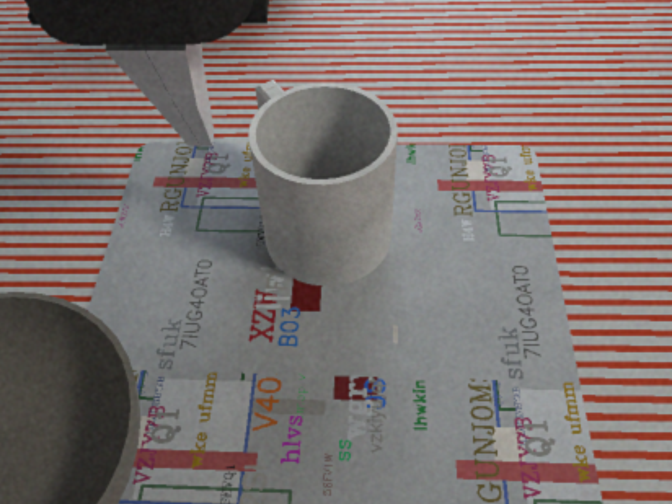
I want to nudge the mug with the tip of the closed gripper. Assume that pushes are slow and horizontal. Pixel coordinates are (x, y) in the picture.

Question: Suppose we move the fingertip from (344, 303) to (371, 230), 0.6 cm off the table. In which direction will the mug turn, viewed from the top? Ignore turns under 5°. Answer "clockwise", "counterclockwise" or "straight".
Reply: counterclockwise
